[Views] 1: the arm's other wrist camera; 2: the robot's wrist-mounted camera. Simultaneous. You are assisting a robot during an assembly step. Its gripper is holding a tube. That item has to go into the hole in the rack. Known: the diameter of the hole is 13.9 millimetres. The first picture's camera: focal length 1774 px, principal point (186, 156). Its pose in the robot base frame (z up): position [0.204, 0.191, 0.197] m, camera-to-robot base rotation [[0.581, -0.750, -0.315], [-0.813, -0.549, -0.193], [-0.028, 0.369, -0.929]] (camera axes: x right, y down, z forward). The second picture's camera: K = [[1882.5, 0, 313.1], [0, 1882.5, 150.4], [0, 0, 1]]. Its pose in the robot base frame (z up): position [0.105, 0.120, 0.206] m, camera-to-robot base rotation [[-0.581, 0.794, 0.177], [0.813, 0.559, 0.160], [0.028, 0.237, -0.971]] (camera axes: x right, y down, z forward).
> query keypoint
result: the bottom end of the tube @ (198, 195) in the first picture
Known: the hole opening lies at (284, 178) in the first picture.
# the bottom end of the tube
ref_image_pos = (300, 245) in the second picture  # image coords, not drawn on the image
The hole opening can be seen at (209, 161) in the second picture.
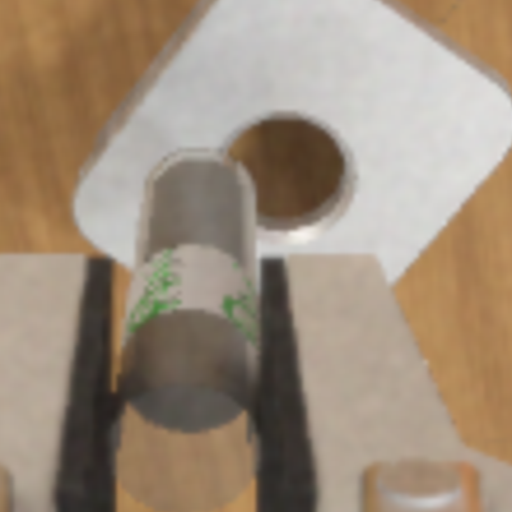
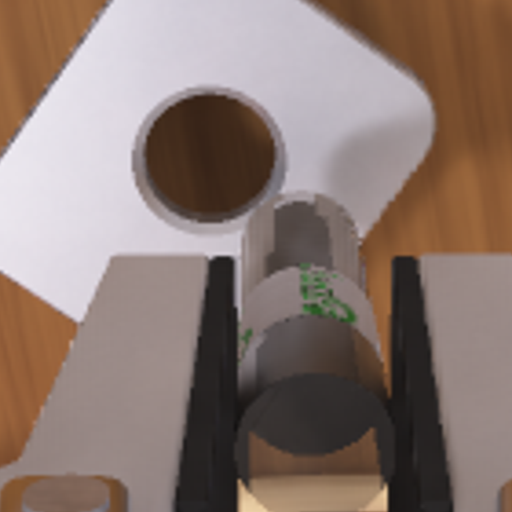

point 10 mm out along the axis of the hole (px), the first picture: (286, 214)
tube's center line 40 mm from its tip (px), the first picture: (187, 387)
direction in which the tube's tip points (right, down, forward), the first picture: [0.03, -0.37, 0.93]
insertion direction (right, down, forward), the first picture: [0.03, -0.37, 0.93]
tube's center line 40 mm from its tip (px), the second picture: (311, 398)
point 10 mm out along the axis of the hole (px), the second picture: (206, 186)
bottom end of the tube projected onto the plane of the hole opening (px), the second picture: (297, 202)
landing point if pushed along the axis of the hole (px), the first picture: (201, 140)

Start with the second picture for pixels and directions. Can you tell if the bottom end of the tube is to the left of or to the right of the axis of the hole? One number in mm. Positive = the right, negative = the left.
9.1

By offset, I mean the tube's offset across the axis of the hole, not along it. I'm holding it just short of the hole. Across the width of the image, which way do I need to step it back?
To the left.

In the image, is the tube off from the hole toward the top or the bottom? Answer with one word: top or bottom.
bottom
